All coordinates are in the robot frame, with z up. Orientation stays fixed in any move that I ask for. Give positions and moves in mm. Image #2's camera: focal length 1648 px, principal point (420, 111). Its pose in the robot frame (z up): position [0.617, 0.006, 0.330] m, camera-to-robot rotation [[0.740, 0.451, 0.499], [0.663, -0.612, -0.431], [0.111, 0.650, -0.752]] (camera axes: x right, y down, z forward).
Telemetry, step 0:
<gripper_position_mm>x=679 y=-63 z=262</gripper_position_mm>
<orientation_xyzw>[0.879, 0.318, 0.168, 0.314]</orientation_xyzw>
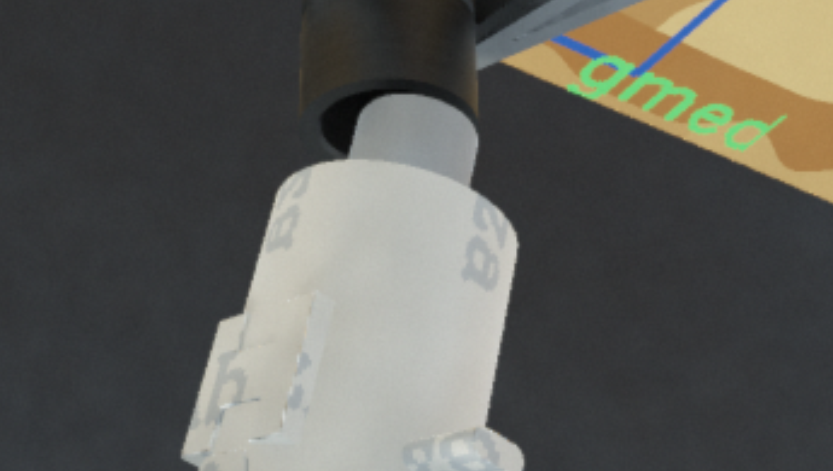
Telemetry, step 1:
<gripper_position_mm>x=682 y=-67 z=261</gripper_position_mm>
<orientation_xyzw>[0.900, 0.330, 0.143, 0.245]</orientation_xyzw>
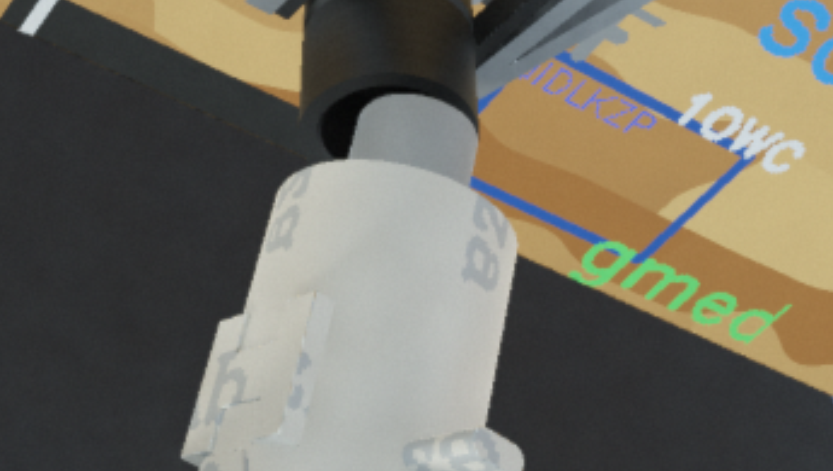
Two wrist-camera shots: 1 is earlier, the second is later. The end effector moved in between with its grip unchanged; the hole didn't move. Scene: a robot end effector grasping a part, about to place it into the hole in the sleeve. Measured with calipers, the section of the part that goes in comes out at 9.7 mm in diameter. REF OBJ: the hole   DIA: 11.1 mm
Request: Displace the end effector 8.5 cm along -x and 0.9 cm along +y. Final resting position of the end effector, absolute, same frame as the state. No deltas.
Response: x=597 y=-58 z=261

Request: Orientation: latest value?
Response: [0.900, 0.330, 0.143, 0.245]

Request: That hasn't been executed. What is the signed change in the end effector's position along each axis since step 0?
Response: x=3 y=-4 z=-1
